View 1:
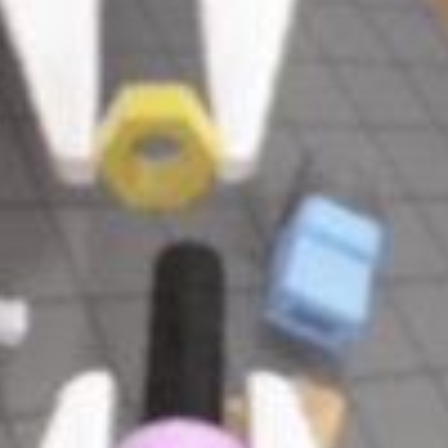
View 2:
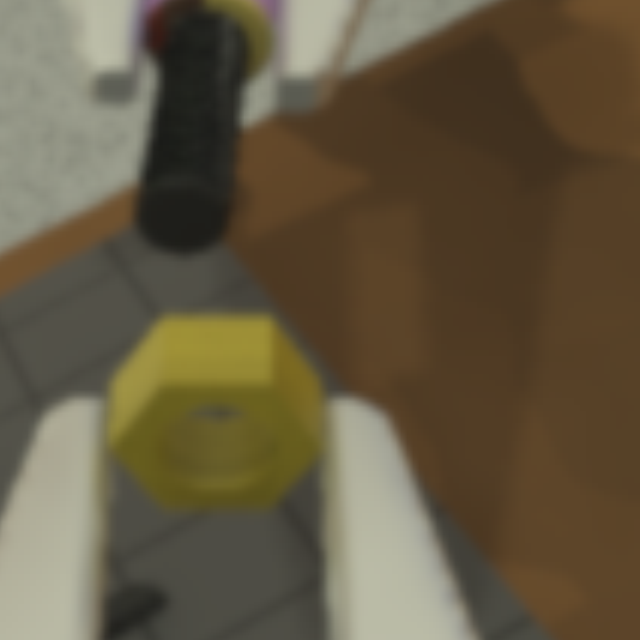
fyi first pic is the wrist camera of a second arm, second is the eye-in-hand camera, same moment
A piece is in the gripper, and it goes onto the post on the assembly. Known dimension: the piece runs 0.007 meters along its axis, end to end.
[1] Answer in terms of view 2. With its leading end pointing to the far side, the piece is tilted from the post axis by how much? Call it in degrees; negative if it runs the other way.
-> -3
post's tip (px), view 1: (189, 265)
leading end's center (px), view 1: (156, 162)
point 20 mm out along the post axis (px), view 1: (193, 153)
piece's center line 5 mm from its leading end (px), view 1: (155, 139)
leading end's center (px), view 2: (217, 378)
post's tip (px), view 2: (181, 219)
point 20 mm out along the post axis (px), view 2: (155, 390)
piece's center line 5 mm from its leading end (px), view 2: (216, 430)
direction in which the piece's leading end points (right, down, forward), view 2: [0.00, -0.65, 0.76]
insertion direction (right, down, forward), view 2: [0.07, -0.60, 0.80]
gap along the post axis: 18.2 mm
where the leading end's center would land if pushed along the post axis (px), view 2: (234, 223)
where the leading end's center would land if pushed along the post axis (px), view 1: (149, 265)
